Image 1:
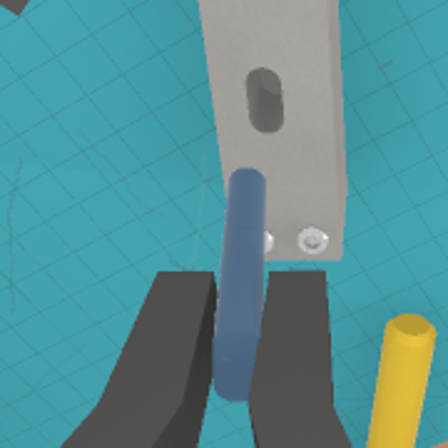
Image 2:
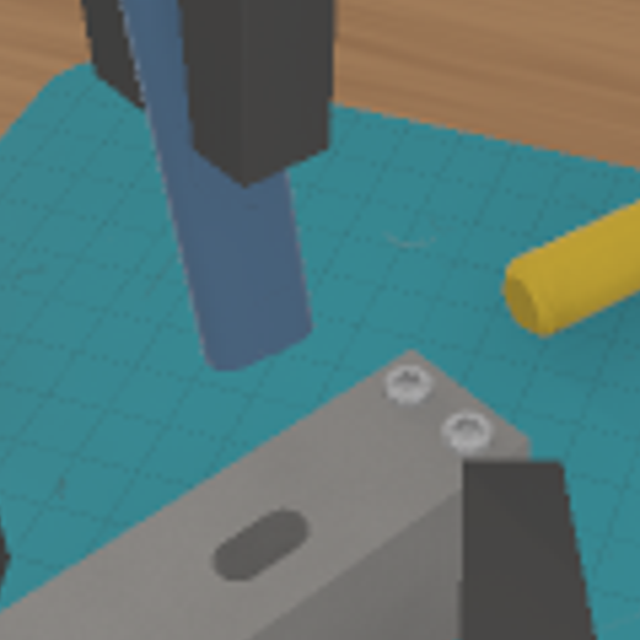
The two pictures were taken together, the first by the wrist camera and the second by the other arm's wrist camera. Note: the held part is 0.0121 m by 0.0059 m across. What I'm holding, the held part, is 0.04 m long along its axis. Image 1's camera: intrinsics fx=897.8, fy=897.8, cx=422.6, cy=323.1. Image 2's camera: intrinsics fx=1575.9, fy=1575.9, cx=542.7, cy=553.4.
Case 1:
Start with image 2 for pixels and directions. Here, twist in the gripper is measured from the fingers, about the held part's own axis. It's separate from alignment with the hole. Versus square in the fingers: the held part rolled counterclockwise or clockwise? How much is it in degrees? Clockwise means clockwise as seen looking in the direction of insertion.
Clockwise, 7 deg
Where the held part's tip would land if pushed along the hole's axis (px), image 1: (268, 121)

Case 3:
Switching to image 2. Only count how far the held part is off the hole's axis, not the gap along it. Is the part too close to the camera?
No.
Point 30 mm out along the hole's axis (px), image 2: (229, 360)
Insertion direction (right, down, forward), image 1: [-0.03, -0.60, 0.80]
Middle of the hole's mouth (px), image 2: (261, 544)

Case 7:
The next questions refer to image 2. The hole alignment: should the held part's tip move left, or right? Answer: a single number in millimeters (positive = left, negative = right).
+3

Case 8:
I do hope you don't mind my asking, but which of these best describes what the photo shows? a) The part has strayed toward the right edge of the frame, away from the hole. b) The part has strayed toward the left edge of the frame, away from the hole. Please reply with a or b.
a
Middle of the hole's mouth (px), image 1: (265, 101)
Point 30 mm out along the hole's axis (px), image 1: (243, 178)

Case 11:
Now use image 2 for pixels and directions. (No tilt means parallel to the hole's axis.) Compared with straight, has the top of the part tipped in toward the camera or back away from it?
It has tipped 5 degrees back away from the camera.

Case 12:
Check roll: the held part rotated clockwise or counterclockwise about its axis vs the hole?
Clockwise

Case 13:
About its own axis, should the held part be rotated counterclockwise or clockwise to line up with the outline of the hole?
Counterclockwise
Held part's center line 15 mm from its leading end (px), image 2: (234, 218)
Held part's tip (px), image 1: (247, 201)
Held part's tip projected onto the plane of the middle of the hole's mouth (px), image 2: (287, 525)
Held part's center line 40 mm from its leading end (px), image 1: (237, 364)
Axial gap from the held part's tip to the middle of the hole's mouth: 30 mm

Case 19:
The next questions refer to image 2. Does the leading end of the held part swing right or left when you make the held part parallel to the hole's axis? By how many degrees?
Left, 2 deg
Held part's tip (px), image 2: (259, 340)

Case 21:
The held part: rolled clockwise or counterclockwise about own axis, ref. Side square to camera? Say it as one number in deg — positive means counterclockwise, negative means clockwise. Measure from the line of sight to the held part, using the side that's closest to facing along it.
+24
